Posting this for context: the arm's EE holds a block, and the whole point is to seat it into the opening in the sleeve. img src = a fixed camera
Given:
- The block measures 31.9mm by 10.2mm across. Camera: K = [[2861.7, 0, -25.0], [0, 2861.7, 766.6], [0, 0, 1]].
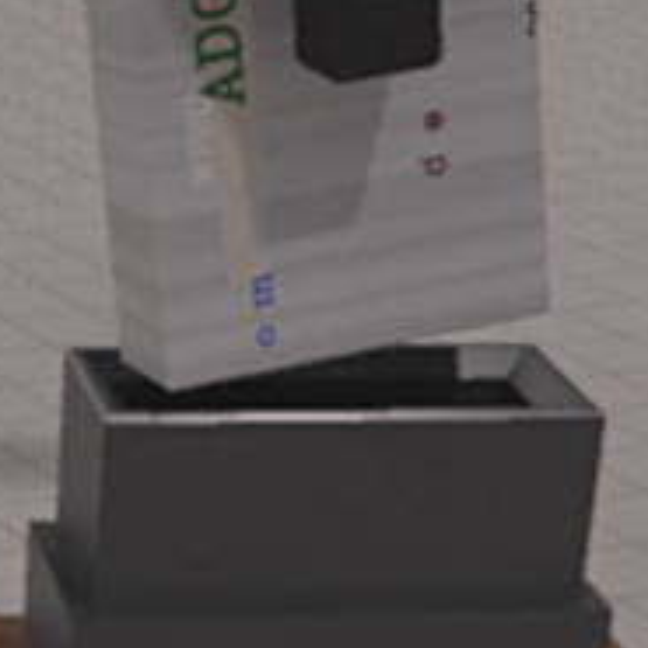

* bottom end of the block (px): [335, 339]
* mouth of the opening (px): [329, 377]
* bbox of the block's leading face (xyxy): [121, 289, 550, 392]
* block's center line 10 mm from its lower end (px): [326, 212]
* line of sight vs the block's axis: 75°
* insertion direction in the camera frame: [-0.04, 0.90, 0.44]
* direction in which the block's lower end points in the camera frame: [0.12, 0.92, 0.38]
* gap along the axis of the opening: 3.9 mm
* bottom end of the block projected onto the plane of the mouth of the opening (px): [331, 386]
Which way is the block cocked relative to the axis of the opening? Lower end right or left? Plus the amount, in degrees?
right, 9°
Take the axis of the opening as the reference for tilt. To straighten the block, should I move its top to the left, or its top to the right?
Top to the right
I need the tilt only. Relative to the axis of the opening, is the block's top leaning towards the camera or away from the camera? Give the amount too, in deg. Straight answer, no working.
away, 2°
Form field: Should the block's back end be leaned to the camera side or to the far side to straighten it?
The back end should be leaned 2° to the camera side.
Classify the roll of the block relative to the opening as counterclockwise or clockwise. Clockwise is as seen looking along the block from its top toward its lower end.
counterclockwise
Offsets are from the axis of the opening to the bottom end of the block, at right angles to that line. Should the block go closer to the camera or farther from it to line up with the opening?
Farther
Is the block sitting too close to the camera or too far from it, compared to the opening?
Too close
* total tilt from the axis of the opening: 9°
